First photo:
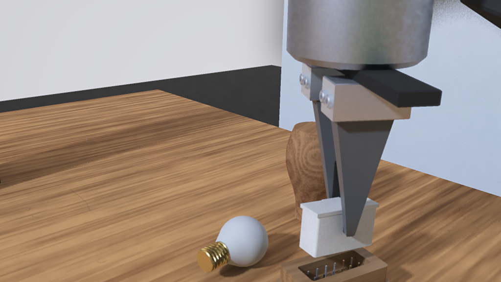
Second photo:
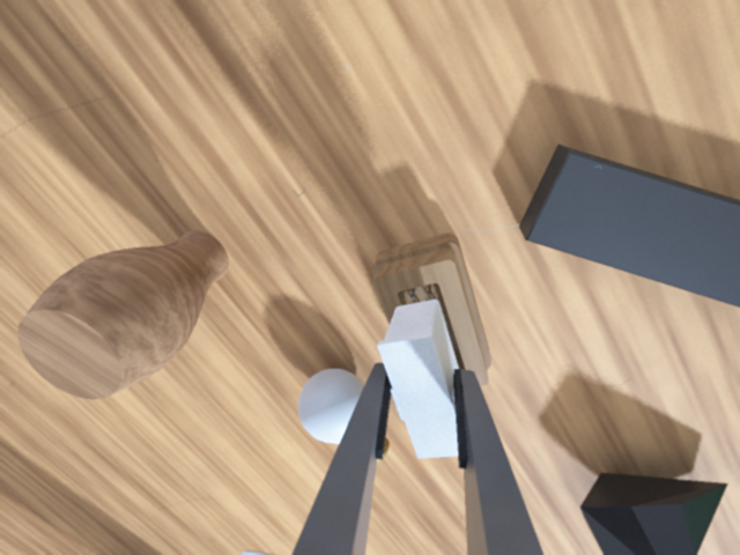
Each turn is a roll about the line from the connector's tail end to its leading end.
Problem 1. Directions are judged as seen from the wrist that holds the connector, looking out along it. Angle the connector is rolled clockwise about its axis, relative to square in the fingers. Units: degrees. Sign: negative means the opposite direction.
-19

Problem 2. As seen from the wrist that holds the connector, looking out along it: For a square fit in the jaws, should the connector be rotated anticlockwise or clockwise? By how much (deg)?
Clockwise, 19 degrees

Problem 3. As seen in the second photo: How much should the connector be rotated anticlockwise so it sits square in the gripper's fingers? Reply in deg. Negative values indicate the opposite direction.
-19

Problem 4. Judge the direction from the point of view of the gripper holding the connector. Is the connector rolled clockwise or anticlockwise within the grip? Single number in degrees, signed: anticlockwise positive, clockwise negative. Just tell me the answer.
19

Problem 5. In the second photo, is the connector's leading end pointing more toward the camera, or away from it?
Away
